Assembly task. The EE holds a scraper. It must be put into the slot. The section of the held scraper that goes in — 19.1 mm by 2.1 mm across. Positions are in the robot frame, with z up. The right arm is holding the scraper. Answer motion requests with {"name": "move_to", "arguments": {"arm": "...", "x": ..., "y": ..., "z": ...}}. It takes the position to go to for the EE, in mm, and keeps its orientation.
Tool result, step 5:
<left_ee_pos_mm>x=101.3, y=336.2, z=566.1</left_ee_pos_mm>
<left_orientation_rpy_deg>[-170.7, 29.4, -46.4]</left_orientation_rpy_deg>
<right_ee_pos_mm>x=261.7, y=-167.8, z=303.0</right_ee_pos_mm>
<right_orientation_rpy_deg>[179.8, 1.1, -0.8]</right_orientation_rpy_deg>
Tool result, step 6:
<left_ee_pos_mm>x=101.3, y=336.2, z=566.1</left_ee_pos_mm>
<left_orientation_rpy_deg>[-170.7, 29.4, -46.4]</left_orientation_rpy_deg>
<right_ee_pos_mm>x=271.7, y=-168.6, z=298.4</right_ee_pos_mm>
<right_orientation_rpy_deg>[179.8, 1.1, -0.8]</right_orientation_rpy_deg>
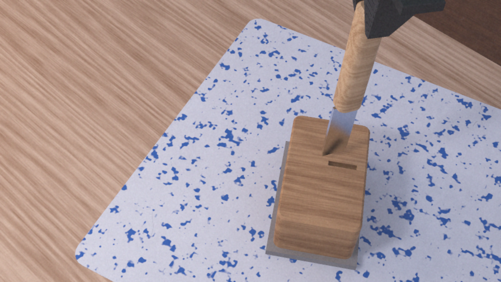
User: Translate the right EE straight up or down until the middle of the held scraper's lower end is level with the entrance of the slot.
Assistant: {"name": "move_to", "arguments": {"arm": "right", "x": 271.7, "y": -168.6, "z": 291.9}}
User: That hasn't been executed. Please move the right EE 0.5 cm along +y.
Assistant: {"name": "move_to", "arguments": {"arm": "right", "x": 271.7, "y": -163.6, "z": 298.4}}
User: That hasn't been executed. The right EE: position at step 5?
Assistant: x=261.7, y=-167.8, z=303.0
